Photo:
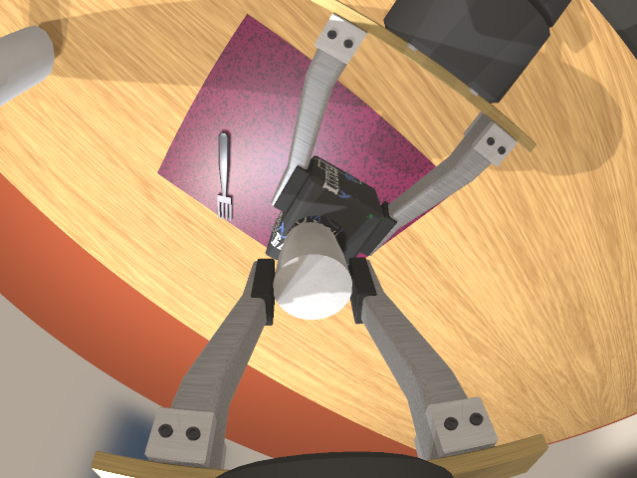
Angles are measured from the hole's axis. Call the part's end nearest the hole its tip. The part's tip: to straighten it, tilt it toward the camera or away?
Toward, by 2°.

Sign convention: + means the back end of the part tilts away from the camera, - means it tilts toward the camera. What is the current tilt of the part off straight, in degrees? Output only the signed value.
-2

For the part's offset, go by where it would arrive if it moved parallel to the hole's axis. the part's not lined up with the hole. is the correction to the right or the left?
to the right

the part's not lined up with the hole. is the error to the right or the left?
to the left

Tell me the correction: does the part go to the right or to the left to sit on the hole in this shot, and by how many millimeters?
To the right, 3.3 millimeters

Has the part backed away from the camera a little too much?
Yes

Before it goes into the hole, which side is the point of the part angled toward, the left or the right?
It's angled toward the left.

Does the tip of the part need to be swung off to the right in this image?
Yes.

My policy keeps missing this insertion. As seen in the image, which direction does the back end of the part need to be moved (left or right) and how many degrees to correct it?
Left, 4 degrees
